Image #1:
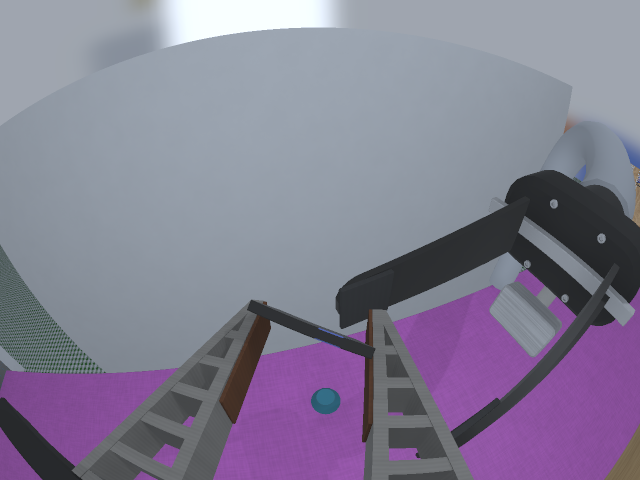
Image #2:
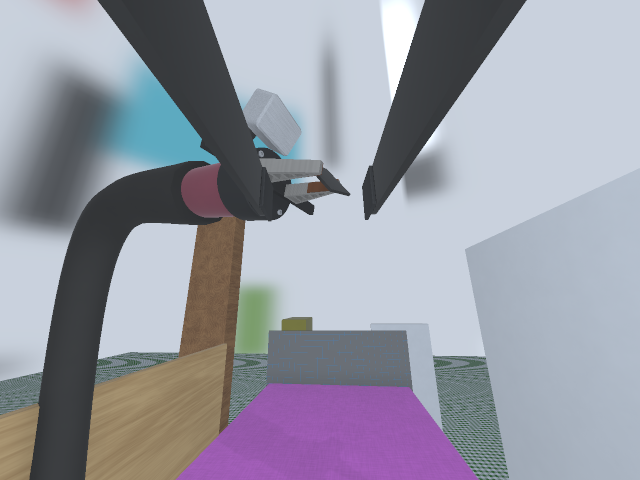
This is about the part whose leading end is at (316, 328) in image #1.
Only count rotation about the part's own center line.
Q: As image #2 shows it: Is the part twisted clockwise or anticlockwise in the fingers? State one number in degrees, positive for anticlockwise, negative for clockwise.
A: +17
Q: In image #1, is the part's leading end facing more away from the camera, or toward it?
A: away
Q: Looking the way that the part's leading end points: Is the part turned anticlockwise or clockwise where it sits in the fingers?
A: clockwise
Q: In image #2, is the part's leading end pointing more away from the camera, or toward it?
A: toward
